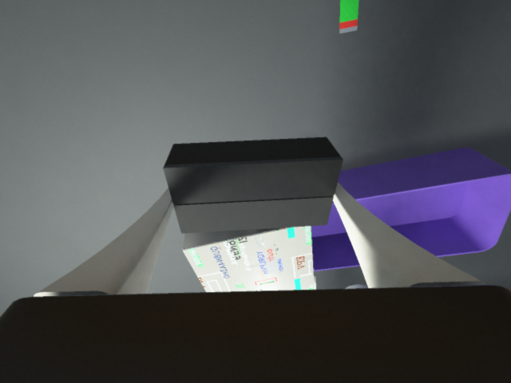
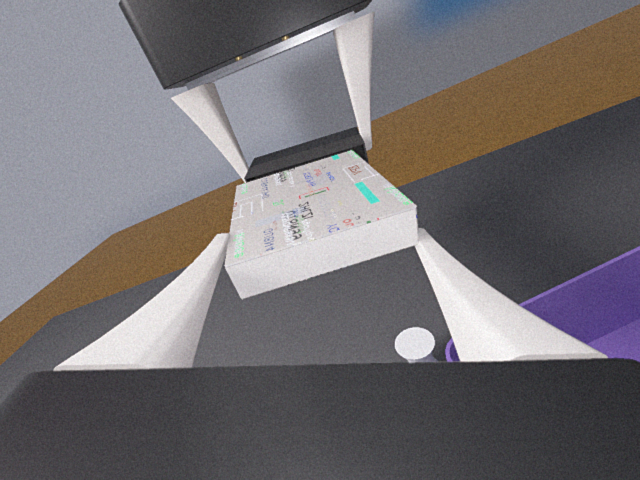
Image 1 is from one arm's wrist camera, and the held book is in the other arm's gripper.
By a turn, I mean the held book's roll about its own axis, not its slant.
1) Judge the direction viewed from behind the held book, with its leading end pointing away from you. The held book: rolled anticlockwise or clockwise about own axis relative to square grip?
anticlockwise
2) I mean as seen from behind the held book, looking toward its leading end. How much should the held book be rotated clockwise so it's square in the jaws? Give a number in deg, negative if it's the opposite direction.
13
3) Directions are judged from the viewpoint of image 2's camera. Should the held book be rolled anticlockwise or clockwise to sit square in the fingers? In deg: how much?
13 deg clockwise
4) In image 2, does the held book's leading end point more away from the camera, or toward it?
away
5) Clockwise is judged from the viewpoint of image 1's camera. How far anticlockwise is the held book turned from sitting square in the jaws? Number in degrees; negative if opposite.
-13
